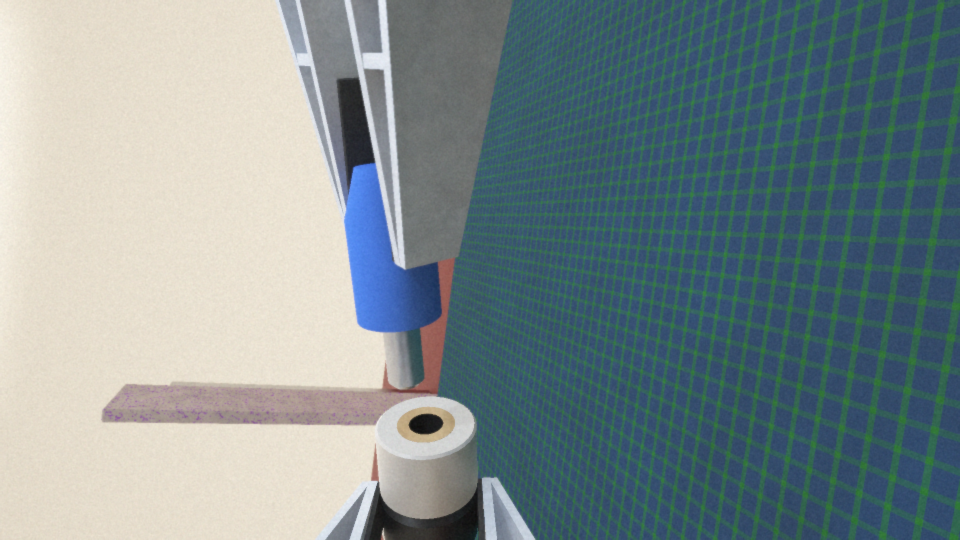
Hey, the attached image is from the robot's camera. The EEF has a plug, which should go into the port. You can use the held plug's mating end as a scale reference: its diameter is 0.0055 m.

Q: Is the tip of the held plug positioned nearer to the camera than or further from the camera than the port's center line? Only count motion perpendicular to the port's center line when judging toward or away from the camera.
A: nearer
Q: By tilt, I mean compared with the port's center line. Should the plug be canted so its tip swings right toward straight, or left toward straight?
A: Left
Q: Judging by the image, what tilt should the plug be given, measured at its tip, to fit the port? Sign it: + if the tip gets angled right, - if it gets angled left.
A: -2°
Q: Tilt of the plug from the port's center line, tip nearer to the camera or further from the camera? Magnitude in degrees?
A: 5° nearer
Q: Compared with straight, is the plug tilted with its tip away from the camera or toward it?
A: It's tilted with its tip toward the camera.
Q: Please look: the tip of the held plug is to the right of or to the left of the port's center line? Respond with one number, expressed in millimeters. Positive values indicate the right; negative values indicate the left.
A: -3
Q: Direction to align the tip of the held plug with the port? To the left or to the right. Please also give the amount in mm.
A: 3 mm right
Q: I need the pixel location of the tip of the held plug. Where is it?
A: (407, 383)
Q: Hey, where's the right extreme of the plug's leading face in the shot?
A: (419, 382)
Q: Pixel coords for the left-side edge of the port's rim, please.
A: (408, 425)
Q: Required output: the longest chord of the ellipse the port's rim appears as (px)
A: 35
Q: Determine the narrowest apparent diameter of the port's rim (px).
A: 21
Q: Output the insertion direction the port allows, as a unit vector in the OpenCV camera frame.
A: [0.01, 0.93, 0.36]
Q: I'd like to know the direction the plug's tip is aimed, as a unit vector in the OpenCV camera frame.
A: [0.06, 0.96, 0.29]
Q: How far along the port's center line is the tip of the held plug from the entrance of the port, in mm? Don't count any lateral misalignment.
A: 11 mm
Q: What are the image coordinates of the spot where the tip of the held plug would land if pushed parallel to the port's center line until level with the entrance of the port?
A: (410, 441)
